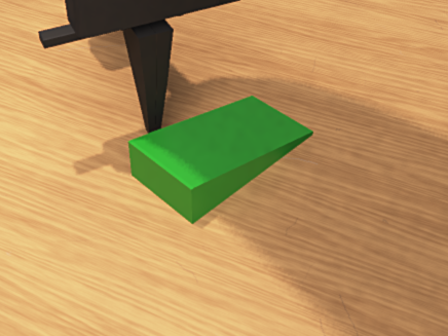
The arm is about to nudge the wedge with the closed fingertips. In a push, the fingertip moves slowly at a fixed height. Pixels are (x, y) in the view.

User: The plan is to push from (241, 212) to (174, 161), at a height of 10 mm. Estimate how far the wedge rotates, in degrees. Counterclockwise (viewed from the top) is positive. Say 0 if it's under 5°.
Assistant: -32
